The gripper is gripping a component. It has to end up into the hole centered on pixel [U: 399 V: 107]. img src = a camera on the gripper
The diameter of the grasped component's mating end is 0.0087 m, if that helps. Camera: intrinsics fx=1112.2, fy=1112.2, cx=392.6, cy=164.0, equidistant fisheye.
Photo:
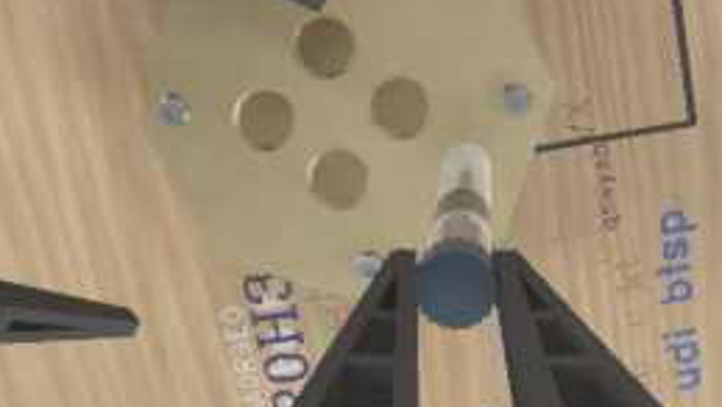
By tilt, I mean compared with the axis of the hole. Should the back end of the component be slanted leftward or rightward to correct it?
It should be slanted rightward.
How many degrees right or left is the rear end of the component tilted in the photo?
2° left.
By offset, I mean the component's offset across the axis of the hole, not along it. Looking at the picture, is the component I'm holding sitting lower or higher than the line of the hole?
lower
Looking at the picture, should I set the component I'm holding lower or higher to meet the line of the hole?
higher
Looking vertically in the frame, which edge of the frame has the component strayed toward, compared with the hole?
The bottom edge
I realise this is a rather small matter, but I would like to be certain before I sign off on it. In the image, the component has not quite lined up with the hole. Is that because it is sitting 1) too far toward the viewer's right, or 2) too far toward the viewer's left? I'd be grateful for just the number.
1
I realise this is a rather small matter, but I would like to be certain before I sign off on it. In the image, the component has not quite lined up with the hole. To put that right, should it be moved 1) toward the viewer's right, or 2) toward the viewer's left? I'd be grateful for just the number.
2
